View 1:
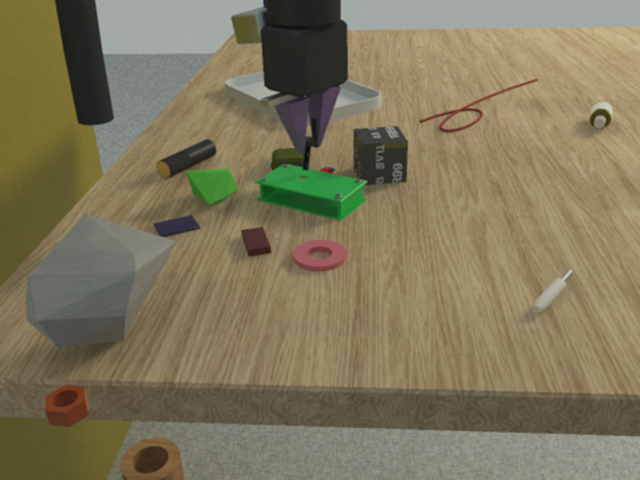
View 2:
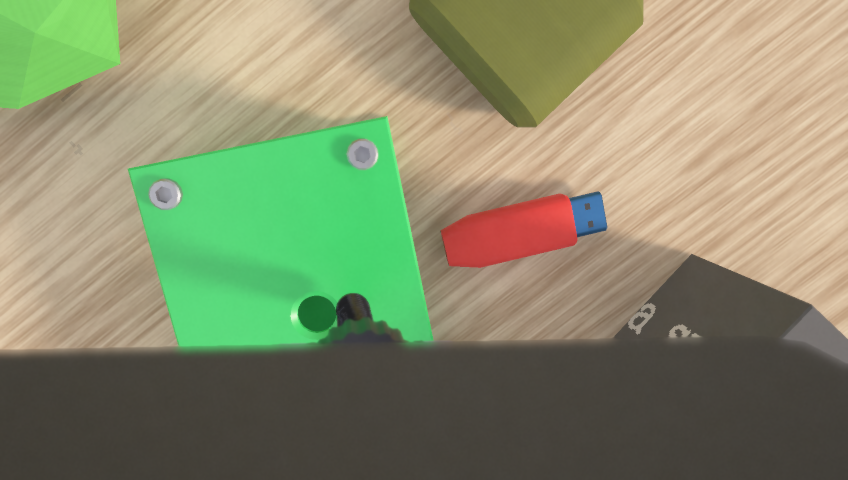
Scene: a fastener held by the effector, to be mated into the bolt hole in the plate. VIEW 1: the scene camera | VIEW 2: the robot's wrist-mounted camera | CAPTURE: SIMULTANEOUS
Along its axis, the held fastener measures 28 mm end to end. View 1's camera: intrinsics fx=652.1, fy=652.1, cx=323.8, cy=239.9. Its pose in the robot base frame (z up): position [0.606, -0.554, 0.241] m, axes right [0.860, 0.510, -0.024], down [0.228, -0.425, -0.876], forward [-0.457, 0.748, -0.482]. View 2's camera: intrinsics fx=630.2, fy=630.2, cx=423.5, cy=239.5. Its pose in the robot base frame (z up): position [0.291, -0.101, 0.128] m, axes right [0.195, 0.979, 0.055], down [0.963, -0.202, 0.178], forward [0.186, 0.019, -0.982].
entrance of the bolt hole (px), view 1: (302, 177)
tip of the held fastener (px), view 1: (305, 169)
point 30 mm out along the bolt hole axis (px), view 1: (301, 144)
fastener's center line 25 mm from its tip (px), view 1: (308, 141)
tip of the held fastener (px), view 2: (352, 308)
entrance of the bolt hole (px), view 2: (316, 315)
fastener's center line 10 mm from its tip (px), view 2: (356, 330)
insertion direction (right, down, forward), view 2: [-0.06, -0.18, 0.98]
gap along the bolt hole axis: 4.7 mm
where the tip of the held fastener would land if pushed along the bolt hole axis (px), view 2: (354, 300)
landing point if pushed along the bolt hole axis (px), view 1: (305, 174)

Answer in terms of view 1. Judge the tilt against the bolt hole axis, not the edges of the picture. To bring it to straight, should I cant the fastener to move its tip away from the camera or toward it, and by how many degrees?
Tip away from the camera, 2°

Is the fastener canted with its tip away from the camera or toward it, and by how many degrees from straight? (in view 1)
Tip toward the camera, 2°

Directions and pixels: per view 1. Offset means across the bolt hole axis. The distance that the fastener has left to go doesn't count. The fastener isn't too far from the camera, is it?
Yes, it is.

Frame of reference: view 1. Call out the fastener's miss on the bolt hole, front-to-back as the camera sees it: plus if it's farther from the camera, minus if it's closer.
+6.7 mm

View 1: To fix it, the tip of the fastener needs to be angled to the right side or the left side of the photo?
It needs to be angled to the right side.

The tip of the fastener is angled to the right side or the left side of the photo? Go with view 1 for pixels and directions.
It is angled to the left side.
